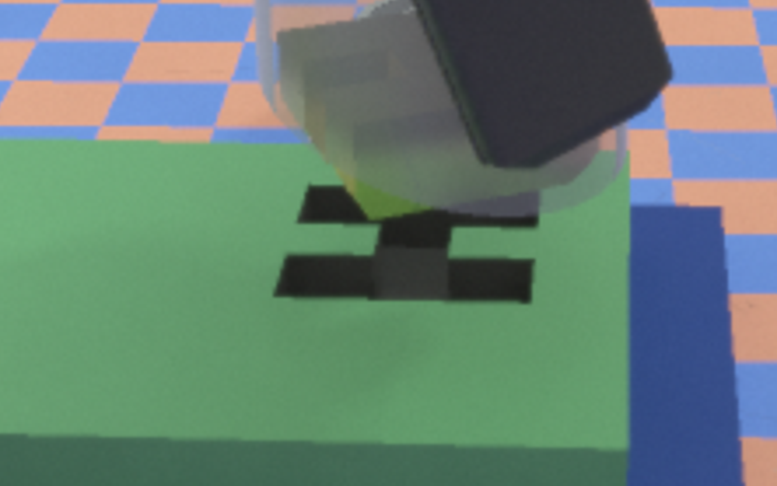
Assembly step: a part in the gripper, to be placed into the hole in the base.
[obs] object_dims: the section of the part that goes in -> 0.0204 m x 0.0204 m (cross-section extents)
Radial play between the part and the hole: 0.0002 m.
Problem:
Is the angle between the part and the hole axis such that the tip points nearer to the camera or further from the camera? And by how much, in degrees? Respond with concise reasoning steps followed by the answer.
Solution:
If it were straight, the part would be seen about 65° from end-on
It's seen about 65° from end-on
Its tail end leans 65 - 65 = 0°
Final answer: 0 deg
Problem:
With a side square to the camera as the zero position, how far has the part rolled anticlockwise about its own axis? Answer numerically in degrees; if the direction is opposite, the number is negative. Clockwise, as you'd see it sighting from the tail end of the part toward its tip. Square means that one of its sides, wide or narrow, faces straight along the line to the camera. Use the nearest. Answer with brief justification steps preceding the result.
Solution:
Across its tip, its midline runs from (336, 175) to (531, 142)
Square to the camera, that would run from (331, 160) to (539, 156)
So it's rolled about 20° anticlockwise
Final answer: 20
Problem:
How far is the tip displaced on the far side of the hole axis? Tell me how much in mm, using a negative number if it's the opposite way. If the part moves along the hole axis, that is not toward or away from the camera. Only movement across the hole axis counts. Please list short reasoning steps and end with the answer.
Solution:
Tip at (435, 158), hole at (413, 240)
Gap along the axis ≈ 8.3 mm
Pushed straight in, it lands at (437, 248)
Its miss has a component of 7.9 px nearer to the camera
Scale that way ≈ 5.46 px/mm
Offset = 7.9 / 5.46 = 1.4 mm
Final answer: -1.4
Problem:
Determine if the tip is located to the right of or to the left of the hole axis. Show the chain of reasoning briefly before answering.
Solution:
Tip at (435, 158), hole at (413, 240)
Gap along the axis ≈ 8.3 mm
Pushed straight in, it lands at (437, 248)
Its miss has a component of 23.7 px to the right
Scale that way ≈ 11.83 px/mm
Offset = 23.7 / 11.83 = 2.0 mm
Final answer: right
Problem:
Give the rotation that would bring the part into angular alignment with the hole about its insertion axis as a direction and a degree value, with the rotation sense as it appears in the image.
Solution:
clockwise 25 deg
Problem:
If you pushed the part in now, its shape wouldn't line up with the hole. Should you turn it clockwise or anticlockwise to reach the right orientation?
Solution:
Turn it clockwise.
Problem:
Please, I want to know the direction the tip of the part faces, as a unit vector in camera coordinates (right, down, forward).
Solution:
[-0.01, 0.91, 0.41]
